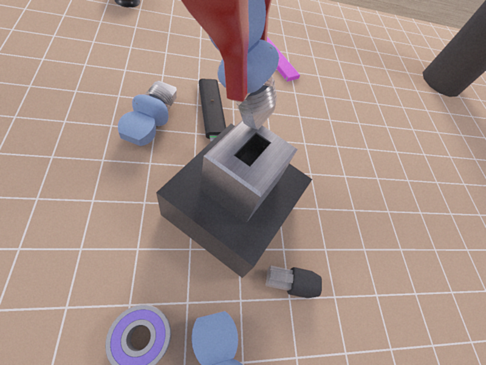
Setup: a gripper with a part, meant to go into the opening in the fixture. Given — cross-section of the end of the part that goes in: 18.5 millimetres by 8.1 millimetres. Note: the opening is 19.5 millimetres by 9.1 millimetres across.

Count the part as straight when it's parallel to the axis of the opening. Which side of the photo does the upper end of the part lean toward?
The left.
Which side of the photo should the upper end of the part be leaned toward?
The right.
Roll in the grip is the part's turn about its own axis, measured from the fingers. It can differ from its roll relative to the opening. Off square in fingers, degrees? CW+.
+20.2°
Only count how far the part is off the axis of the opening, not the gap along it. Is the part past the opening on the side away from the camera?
Yes
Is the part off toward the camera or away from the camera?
away from the camera
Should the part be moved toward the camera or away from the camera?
toward the camera
